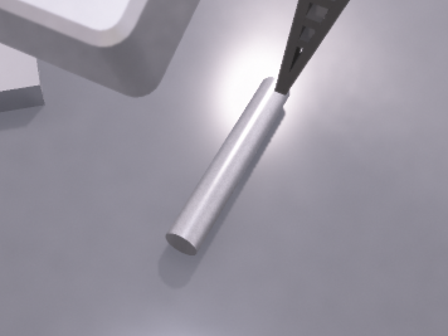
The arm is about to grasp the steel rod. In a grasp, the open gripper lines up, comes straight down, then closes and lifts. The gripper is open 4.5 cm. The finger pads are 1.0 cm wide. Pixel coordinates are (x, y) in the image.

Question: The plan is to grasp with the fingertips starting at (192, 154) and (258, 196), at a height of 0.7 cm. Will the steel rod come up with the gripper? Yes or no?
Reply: Yes
